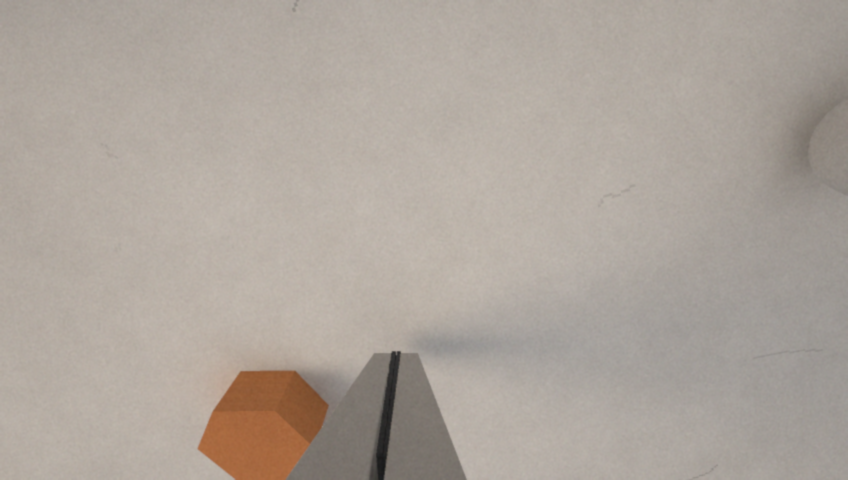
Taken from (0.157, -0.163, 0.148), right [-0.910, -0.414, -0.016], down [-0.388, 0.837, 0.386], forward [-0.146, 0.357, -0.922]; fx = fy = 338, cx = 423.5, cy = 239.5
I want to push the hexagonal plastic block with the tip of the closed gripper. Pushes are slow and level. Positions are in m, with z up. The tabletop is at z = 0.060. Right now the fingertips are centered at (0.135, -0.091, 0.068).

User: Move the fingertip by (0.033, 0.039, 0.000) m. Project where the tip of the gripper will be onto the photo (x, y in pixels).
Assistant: (257, 414)

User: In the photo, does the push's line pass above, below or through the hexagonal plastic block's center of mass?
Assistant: Above it

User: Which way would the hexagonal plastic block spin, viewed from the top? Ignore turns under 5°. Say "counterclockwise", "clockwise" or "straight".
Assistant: counterclockwise
